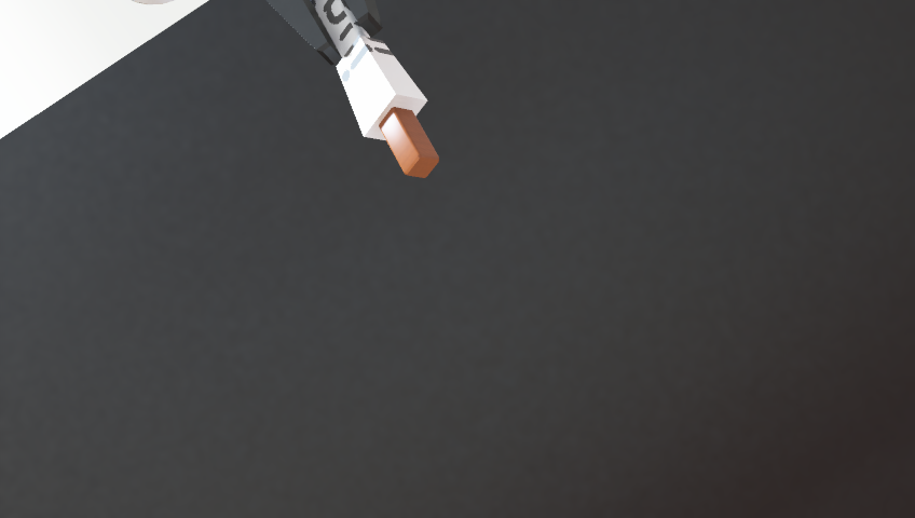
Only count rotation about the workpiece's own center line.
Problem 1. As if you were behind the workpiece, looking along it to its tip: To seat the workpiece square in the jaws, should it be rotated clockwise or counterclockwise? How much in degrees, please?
Counterclockwise, 27°
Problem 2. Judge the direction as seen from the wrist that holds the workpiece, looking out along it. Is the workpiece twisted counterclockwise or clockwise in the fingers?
Clockwise
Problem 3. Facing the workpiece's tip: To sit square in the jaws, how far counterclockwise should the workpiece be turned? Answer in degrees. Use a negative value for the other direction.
-27
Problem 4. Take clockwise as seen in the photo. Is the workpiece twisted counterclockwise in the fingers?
Yes
